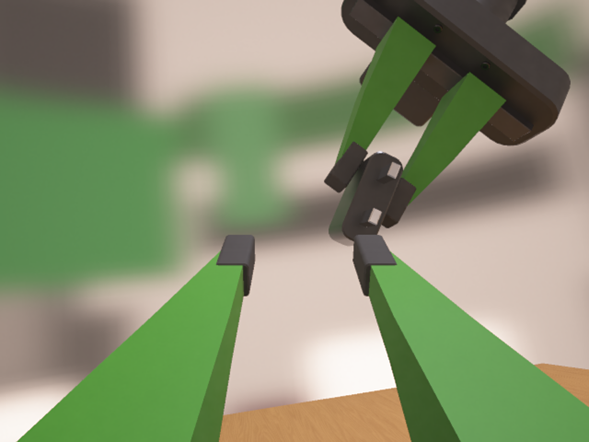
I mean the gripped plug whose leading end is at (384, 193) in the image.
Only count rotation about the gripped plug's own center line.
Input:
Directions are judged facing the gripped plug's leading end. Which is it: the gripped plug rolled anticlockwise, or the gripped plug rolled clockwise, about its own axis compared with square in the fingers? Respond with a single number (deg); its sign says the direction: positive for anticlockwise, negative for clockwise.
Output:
12
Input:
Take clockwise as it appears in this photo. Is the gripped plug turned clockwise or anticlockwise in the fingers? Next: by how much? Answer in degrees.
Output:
anticlockwise, 12°
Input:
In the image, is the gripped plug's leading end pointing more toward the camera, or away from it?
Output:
toward
